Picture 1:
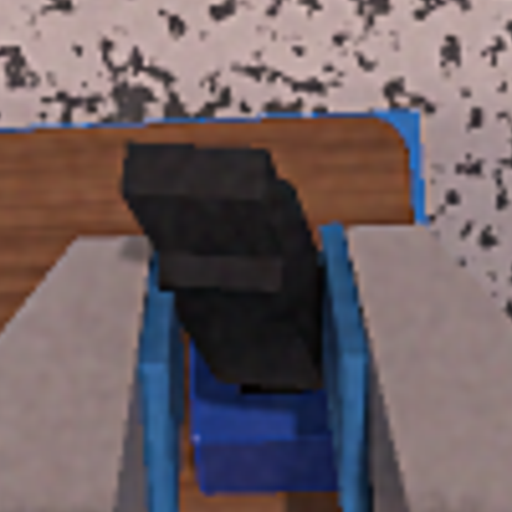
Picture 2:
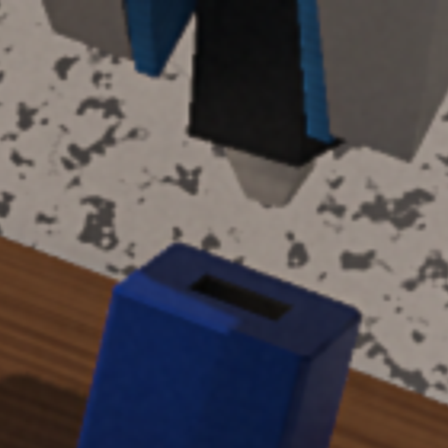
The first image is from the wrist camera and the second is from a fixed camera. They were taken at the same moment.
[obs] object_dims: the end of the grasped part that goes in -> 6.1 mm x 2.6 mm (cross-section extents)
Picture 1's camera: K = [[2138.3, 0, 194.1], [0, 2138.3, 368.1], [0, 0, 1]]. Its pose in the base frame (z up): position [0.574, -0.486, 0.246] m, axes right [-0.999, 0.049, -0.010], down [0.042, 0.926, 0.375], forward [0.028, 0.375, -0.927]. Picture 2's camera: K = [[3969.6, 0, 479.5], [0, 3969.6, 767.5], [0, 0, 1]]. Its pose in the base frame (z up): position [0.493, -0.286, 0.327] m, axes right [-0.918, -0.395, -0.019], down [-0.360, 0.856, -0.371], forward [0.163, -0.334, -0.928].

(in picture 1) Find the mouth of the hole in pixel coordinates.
(277, 373)

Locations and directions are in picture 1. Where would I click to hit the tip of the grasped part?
(284, 354)

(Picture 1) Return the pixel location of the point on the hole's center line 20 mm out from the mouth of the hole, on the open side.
(276, 296)

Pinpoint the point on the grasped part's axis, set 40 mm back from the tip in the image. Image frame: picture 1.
(206, 197)

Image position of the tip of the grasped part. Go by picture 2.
(267, 201)

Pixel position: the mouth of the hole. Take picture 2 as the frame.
(240, 297)

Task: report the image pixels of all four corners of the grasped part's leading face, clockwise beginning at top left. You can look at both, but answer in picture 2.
(246, 198), (254, 193), (289, 203), (280, 208)

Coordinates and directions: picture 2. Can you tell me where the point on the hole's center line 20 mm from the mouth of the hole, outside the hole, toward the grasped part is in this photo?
(300, 52)

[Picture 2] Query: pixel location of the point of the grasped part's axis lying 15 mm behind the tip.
(282, 8)

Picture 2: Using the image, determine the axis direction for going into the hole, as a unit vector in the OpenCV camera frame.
[-0.25, 0.84, 0.48]

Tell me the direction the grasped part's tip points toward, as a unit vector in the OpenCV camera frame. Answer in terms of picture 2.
[-0.10, 0.87, 0.49]

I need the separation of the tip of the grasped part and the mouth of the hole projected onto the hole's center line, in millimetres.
8.6 mm

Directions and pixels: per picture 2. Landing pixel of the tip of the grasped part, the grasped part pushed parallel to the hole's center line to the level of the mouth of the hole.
(242, 304)

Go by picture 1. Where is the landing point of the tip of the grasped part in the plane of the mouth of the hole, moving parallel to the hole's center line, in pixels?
(284, 385)

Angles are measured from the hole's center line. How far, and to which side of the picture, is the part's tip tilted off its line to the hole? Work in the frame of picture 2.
9° to the right

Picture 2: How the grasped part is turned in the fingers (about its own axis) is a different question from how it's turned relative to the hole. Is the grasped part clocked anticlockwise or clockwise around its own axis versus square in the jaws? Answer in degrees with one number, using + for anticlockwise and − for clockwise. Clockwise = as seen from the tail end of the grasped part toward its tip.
-9

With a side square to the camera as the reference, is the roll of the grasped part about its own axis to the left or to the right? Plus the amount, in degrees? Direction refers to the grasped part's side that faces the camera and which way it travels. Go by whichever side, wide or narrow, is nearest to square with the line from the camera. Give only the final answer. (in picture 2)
Left, 29°
